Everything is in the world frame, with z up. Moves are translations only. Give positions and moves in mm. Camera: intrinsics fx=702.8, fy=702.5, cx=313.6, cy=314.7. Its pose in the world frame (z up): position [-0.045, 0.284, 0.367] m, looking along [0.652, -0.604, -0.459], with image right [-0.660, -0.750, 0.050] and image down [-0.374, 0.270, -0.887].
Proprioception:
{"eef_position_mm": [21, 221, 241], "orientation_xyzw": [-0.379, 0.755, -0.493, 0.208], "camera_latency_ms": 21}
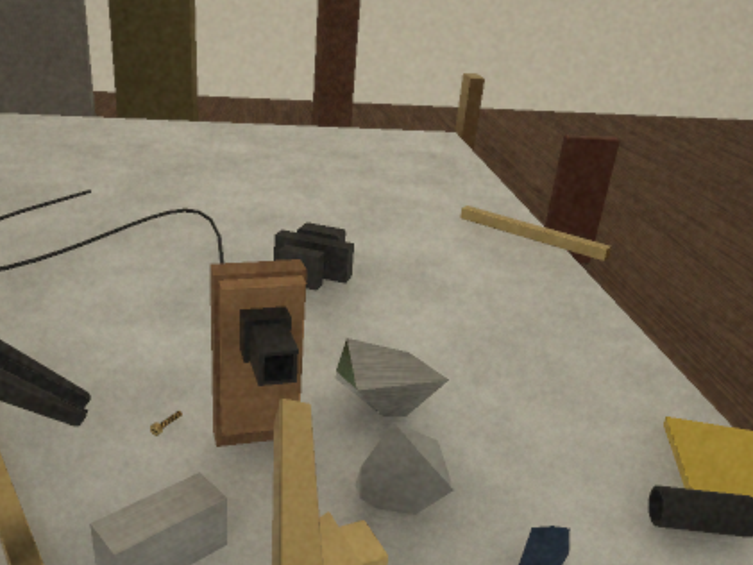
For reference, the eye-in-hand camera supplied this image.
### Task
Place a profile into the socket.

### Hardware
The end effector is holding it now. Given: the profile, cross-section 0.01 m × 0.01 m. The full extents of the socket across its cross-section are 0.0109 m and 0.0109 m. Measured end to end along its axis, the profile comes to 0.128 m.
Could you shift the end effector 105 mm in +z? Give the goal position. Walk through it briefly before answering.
Now at [21, 221, 241]
Move by [0, 0, 105]
x: 21 + 0 = 21
y: 221 + 0 = 221
z: 241 + 105 = 346
Answer: [21, 221, 346]
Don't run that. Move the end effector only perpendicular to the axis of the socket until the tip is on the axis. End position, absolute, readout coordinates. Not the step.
[19, 218, 235]
